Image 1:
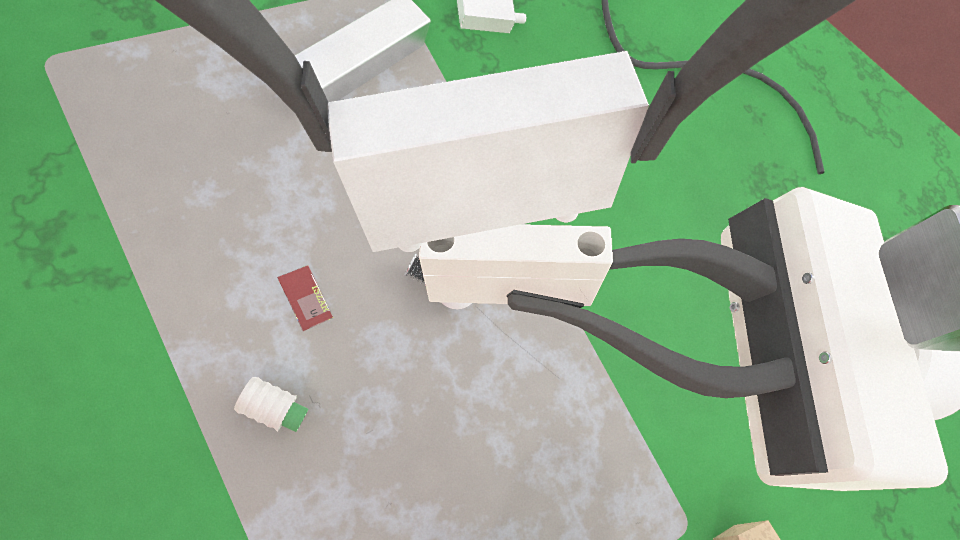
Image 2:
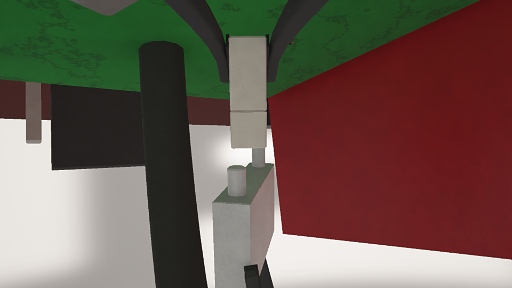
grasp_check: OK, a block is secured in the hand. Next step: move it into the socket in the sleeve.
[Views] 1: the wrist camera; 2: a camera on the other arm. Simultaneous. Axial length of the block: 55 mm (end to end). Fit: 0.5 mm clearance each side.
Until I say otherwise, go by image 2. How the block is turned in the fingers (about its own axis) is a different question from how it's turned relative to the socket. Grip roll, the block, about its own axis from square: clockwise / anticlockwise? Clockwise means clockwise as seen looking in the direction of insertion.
Anticlockwise
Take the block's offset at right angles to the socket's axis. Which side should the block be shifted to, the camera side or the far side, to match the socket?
The camera side, 8.7 mm.
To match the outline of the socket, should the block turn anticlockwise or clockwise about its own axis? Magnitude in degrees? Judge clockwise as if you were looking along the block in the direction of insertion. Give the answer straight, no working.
Clockwise, 13°
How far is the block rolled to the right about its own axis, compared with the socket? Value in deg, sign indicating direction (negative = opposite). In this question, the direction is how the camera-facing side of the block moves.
-13
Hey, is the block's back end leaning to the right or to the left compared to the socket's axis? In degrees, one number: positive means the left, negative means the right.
0
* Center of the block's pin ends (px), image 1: (488, 226)
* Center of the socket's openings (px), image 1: (515, 241)
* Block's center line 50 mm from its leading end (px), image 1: (486, 117)
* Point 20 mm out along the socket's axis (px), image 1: (519, 209)
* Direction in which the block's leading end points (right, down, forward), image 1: [0.02, 0.40, 0.91]
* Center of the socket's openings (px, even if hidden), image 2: (248, 137)
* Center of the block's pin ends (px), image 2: (249, 154)
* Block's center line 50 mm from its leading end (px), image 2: (250, 250)
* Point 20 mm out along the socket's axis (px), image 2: (249, 179)
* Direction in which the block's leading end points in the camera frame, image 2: [-0.01, -0.98, -0.18]
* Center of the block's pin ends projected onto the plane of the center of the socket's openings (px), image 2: (248, 134)
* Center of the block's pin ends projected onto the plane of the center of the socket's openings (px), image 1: (487, 241)
